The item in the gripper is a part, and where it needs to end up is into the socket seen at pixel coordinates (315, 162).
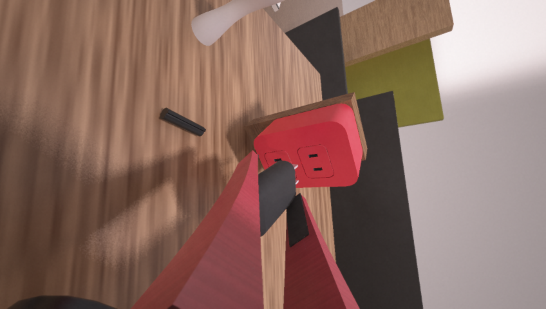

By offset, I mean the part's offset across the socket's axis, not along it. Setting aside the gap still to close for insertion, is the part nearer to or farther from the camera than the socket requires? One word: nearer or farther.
farther
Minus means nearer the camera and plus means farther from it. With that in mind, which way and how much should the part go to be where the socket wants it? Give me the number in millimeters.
-9 mm
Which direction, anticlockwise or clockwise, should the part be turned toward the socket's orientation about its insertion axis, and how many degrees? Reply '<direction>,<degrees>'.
anticlockwise,12
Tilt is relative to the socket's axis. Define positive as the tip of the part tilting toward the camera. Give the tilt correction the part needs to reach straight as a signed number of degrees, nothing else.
13
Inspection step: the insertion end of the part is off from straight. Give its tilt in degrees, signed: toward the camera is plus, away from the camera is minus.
-13°
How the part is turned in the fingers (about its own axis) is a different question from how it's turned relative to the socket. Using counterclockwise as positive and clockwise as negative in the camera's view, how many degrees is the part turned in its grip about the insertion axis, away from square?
-35°
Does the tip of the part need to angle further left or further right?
Further left
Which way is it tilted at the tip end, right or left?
right
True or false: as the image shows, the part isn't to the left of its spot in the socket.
False
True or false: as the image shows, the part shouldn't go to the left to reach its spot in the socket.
True
